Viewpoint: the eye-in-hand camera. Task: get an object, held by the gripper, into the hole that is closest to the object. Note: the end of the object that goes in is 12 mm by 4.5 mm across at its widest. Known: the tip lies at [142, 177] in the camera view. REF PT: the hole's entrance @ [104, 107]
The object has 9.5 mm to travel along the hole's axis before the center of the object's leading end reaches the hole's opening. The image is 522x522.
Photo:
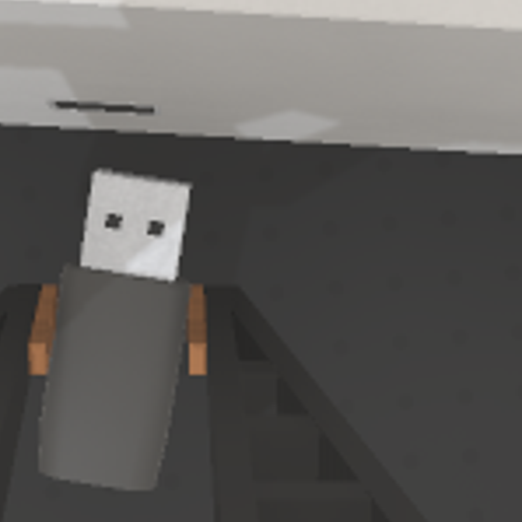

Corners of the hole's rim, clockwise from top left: [53, 100], [154, 106], [154, 114], [56, 108]
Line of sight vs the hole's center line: 79.6°
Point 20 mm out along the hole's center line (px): [95, 263]
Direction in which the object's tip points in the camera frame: [0.16, -0.97, -0.19]
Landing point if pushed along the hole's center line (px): [147, 101]
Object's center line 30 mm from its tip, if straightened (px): [128, 420]
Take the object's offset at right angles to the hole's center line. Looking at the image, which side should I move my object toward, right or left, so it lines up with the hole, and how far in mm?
Left, 5.3 mm
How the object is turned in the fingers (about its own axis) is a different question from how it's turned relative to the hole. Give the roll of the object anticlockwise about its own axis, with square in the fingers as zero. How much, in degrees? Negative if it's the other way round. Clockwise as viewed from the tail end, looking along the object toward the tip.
1.7
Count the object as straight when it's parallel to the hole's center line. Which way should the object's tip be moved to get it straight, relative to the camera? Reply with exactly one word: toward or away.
away
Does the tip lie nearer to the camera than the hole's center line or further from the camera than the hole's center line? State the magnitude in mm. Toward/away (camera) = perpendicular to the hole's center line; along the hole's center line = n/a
Hard to tell from this view: somewhere between 8.0 mm nearer and 3.0 mm further. A closer look or another angle would help.
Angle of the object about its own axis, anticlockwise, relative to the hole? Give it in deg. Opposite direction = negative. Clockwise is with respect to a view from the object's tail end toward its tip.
0.9
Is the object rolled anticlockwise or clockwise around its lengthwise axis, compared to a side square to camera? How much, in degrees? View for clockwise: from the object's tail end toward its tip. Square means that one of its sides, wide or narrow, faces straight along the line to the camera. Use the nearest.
Anticlockwise, 1.8°
